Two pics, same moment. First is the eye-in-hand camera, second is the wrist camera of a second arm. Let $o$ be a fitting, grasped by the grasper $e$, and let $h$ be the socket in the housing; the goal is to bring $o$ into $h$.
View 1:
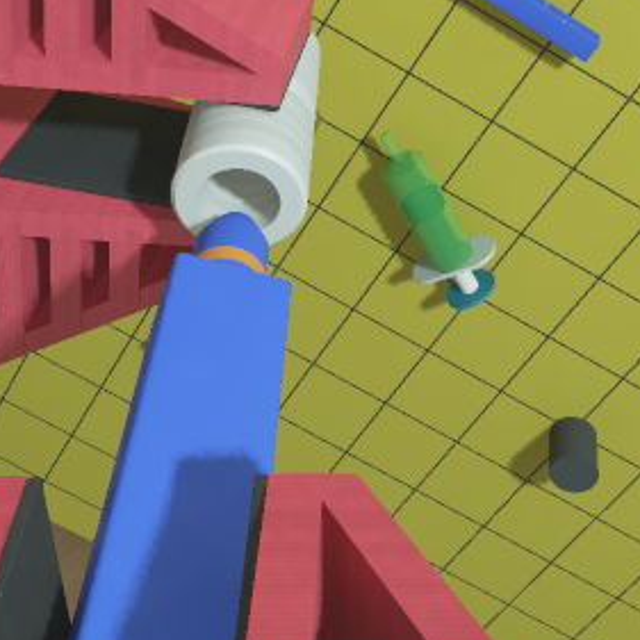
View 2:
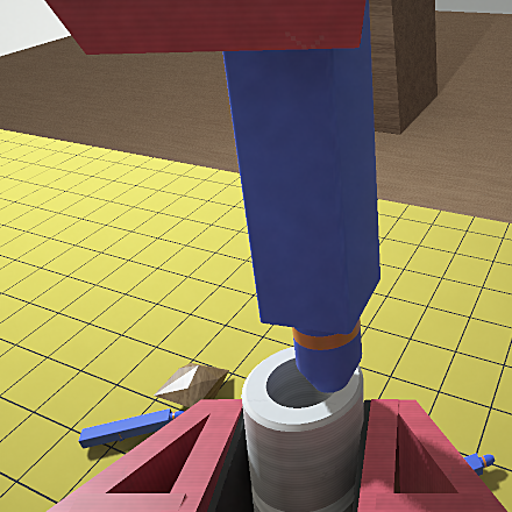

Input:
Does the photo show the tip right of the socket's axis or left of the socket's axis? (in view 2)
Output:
Right

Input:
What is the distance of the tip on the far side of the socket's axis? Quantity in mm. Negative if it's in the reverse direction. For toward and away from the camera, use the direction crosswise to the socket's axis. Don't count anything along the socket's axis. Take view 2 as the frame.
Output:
-0.6

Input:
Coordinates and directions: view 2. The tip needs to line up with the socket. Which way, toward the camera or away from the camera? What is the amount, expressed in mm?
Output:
Away, 0.6 mm

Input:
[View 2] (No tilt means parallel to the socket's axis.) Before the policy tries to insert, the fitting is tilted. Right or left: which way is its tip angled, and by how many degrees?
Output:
Right, 2 degrees

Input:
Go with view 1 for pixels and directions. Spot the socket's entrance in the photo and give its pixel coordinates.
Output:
(238, 201)

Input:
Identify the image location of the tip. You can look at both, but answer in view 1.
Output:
(235, 227)

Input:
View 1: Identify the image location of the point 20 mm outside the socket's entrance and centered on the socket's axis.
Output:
(201, 411)

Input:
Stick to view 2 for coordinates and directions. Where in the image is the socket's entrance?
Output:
(303, 380)

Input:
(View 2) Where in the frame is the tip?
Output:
(331, 379)

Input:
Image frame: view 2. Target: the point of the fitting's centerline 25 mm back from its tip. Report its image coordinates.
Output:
(308, 114)

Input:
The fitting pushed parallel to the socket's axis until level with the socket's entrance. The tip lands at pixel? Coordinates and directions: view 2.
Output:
(331, 381)

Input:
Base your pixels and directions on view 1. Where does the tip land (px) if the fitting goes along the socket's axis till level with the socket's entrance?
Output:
(236, 226)
